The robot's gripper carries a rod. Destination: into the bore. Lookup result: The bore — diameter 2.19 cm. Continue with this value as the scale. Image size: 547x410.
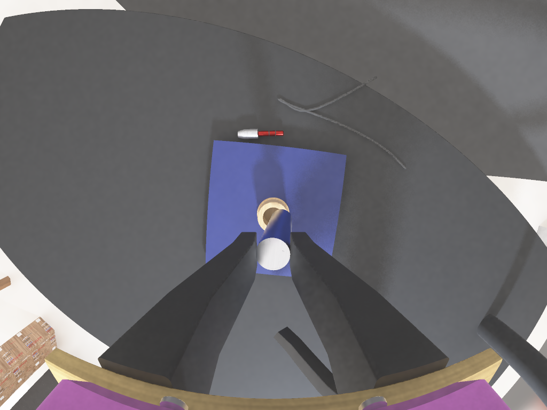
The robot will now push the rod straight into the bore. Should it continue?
Not yet. Swing the rod's rear end 5° to the right, pivoting on its tip. Shift the rod 8.4 mm to the left and 0.6 mm toward the bottom of the picture. Then slide it straight in.
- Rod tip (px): (281,219)
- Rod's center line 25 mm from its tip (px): (280,225)
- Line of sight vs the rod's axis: 13°
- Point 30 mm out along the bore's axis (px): (273,224)
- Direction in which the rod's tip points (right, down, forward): [0.09, -0.16, 0.98]
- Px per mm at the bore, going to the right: 1.0
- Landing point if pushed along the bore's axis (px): (281,217)
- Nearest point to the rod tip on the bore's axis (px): (273,220)
